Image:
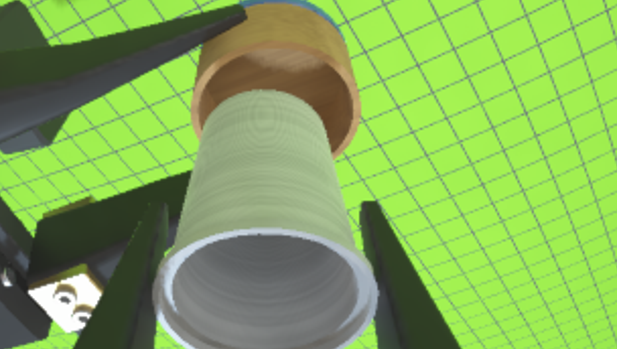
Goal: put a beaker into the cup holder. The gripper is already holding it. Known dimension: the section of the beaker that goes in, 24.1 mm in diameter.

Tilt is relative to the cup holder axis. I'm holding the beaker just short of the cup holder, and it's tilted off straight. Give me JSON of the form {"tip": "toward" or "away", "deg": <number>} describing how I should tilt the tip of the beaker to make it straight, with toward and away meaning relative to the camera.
{"tip": "toward", "deg": 3}
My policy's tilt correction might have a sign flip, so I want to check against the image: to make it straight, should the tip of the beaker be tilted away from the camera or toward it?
The tip should be tilted toward the camera.
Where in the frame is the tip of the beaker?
(264, 143)
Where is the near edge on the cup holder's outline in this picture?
(274, 48)
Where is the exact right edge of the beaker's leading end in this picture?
(326, 141)
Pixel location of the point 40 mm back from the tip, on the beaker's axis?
(265, 296)
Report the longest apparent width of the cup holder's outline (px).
155 px
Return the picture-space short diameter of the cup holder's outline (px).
125 px
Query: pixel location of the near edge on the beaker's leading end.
(262, 89)
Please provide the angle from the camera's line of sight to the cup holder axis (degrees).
35°
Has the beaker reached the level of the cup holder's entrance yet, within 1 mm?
no
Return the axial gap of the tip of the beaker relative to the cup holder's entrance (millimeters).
10.4 mm
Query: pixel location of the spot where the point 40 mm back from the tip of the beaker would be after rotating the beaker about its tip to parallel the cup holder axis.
(266, 305)
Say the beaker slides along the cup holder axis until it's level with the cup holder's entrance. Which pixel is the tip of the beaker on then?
(263, 112)
